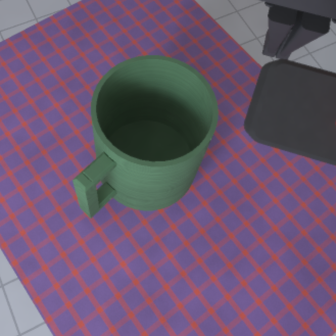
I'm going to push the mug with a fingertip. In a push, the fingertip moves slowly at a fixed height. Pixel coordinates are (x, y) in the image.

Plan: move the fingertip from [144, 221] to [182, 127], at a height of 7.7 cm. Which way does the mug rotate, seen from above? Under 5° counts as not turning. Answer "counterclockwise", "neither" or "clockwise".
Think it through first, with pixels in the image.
In the image, it goes mostly up.
The center of mass is at [144, 147]. Projected to the push's height, it's at [146, 126].
The push's line passes right of the center of mass.
Pushing up, right of the center of mass, turns it counterclockwise.
Answer: counterclockwise
